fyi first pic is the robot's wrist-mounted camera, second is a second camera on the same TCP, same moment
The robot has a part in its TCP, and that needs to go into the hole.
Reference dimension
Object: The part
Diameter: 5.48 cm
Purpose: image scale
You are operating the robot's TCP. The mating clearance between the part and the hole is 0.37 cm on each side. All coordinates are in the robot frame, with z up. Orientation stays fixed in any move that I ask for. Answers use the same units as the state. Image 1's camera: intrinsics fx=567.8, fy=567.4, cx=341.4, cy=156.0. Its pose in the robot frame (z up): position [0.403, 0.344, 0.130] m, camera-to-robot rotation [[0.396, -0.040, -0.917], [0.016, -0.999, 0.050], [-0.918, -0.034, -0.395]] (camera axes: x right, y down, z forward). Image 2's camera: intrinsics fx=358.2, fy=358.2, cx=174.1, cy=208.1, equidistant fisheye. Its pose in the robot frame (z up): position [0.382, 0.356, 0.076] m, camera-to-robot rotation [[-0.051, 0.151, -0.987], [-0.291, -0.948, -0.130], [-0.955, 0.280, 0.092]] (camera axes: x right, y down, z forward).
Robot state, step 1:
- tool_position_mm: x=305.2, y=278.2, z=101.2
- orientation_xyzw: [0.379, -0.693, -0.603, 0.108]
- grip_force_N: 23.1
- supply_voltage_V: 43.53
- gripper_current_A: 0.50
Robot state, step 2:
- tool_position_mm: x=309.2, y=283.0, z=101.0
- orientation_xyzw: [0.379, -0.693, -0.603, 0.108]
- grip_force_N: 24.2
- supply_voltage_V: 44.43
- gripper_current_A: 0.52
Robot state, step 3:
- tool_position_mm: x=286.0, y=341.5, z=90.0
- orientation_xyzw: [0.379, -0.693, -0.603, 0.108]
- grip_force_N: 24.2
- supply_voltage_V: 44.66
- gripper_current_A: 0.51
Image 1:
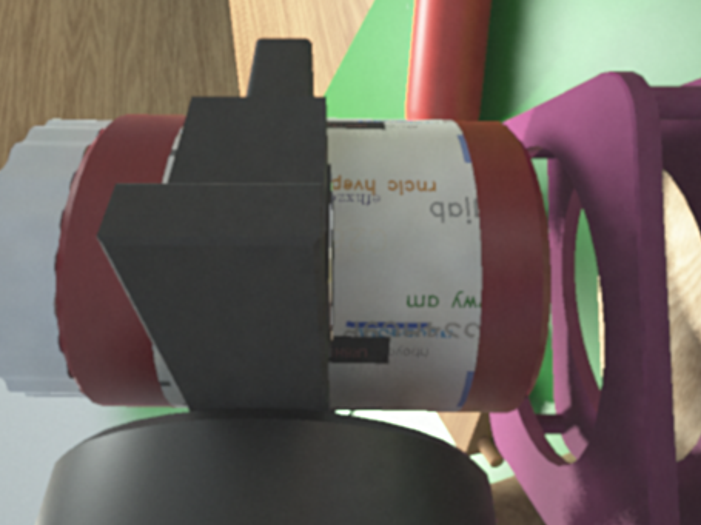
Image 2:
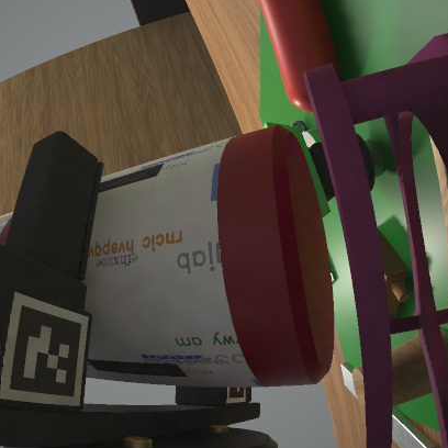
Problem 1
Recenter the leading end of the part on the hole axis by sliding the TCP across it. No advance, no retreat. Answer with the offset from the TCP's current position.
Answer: x=-5.2, y=-7.8, z=-2.4

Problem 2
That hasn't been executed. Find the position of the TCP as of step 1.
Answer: x=305.2, y=278.2, z=101.2

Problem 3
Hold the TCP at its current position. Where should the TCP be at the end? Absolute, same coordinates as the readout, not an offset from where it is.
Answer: x=286.0, y=341.5, z=90.0
